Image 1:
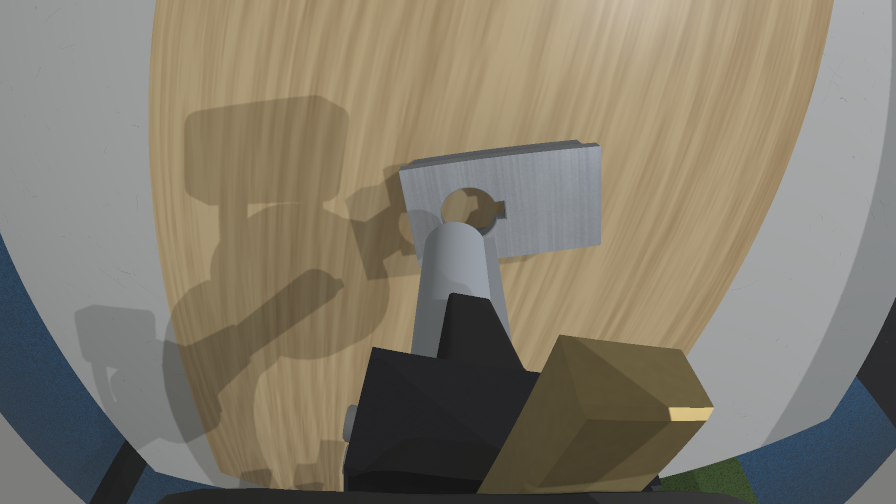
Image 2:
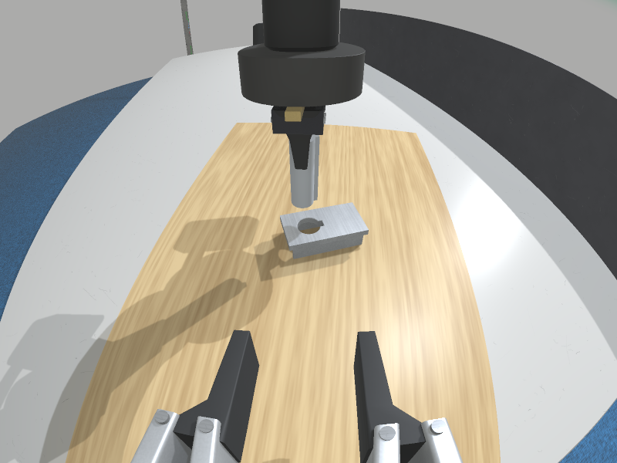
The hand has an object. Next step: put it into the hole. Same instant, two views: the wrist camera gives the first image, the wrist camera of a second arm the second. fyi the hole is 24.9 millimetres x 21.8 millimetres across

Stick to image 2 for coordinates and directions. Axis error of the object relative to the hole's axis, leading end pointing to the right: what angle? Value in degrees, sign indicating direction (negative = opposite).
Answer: -1
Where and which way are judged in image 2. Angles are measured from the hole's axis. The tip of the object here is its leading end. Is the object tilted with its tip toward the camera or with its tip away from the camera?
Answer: It's tilted 2° with its tip away from the camera.
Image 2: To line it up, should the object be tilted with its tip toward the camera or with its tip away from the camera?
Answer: Tilt it 2° with its tip toward the camera.
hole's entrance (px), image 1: (469, 214)
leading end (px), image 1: (454, 249)
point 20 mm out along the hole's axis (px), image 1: (470, 237)
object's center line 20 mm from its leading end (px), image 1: (454, 285)
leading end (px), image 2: (302, 200)
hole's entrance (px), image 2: (308, 225)
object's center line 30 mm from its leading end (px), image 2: (302, 172)
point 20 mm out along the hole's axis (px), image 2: (308, 209)
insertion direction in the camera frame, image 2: [0.00, 0.71, 0.71]
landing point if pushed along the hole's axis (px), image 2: (303, 225)
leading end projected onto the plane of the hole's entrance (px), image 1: (455, 212)
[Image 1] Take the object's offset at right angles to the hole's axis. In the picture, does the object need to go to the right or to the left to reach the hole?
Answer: It needs to go to the right.
